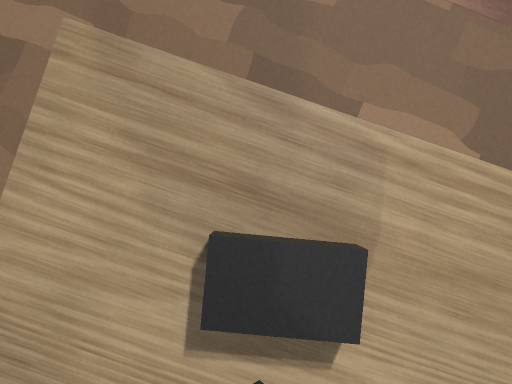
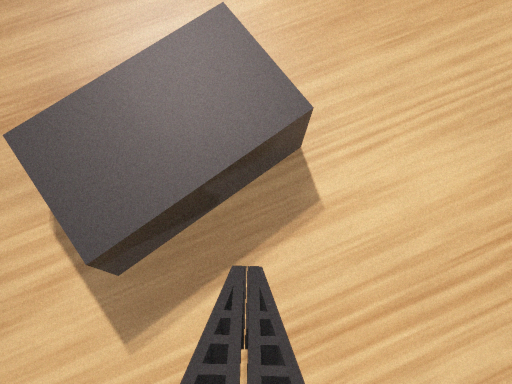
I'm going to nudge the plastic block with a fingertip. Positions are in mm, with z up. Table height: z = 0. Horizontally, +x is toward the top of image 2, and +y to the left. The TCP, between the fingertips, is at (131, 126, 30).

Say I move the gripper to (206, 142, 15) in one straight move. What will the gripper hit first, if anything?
The plastic block

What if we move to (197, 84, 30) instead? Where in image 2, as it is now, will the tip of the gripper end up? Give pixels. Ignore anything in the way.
(359, 94)

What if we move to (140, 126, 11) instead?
(246, 254)
